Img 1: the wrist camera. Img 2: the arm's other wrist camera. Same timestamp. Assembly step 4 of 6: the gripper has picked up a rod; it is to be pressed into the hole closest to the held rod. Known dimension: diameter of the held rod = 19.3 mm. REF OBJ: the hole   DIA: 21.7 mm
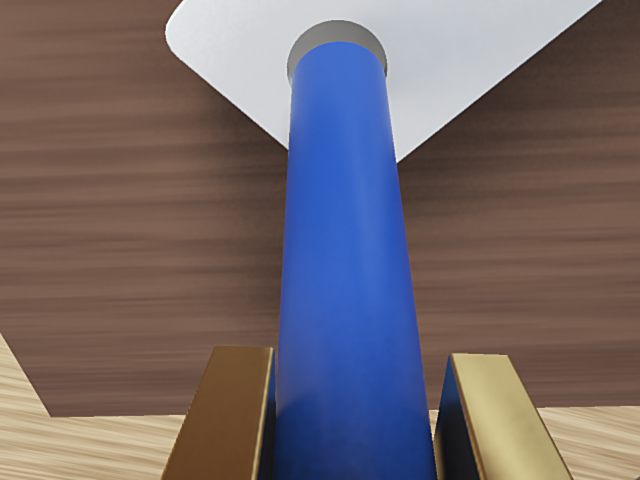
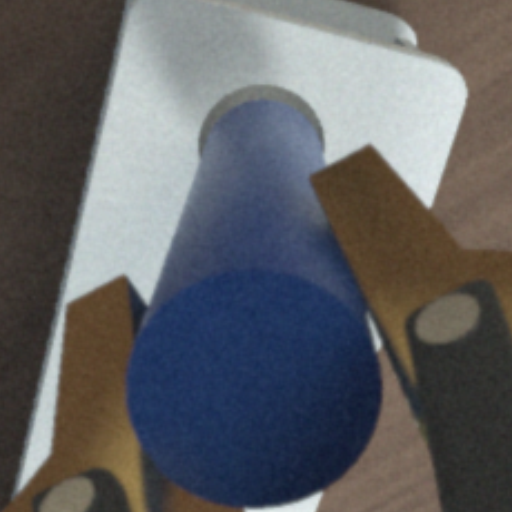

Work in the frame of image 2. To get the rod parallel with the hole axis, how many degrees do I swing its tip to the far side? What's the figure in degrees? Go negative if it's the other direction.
-9
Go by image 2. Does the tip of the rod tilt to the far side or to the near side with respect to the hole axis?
Far side
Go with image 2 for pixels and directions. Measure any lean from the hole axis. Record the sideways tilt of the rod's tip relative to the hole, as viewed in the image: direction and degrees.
Right, 3°
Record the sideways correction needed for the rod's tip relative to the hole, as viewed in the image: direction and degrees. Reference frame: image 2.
Left, 3°
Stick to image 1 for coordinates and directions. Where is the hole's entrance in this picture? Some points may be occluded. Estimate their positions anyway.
x=337, y=70
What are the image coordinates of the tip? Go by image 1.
x=338, y=84
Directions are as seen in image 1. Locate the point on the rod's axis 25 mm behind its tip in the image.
x=341, y=165
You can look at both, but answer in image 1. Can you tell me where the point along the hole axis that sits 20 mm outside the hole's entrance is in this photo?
x=338, y=114
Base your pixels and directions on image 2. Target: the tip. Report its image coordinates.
x=263, y=158
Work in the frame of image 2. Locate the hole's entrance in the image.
x=261, y=146
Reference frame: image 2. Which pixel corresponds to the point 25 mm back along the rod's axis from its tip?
x=262, y=188
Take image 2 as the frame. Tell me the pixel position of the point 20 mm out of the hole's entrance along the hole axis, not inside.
x=273, y=186
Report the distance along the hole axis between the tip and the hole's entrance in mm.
6 mm
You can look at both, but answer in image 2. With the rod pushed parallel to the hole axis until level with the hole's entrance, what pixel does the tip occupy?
x=259, y=146
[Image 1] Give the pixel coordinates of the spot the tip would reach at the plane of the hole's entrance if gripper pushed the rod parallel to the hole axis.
x=338, y=71
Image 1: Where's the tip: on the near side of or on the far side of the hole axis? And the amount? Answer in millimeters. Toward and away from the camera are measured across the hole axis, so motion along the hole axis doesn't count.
0 mm
